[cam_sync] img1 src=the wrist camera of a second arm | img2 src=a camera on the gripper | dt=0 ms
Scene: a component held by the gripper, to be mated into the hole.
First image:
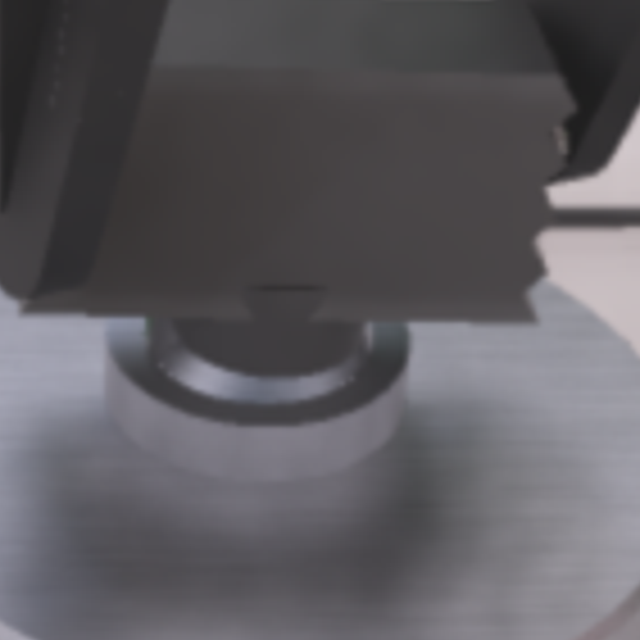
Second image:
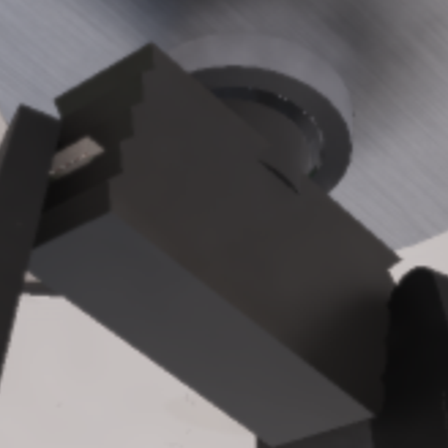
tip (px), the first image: (267, 330)
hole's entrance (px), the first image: (258, 333)
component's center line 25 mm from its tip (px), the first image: (290, 71)
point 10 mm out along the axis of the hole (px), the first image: (264, 240)
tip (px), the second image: (241, 145)
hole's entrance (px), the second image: (241, 145)
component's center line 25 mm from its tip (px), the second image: (205, 310)
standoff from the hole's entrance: 1 mm
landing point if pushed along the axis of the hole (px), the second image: (241, 140)
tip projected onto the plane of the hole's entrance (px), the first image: (266, 337)
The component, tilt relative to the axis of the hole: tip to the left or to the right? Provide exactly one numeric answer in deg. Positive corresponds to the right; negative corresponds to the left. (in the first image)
-1.0
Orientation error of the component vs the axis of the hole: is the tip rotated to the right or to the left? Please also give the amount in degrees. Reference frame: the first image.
left, 1.0°
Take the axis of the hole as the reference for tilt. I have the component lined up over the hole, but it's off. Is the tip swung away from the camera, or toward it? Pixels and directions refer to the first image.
Toward the camera.
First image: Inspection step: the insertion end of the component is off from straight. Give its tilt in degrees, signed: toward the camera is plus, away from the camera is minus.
5.0°
